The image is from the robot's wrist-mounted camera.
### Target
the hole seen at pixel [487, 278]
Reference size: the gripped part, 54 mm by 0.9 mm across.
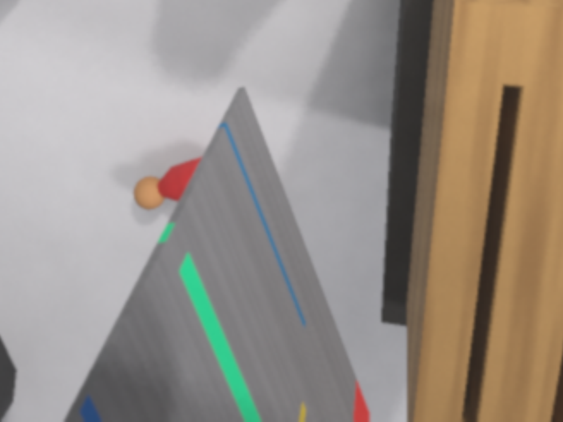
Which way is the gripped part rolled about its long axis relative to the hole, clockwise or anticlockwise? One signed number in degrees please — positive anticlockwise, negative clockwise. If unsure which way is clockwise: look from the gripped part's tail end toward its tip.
20.3

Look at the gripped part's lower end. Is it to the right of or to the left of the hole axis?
left

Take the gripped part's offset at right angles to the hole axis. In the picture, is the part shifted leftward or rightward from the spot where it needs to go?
It's shifted leftward.

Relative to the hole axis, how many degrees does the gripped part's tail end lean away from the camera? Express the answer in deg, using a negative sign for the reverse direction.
1.1
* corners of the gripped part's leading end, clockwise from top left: [242, 96], [248, 95], [367, 405], [361, 406]
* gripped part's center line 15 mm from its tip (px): [292, 343]
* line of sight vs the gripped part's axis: 39.0°
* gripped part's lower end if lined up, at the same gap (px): [488, 283]
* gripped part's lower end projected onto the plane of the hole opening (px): [309, 255]
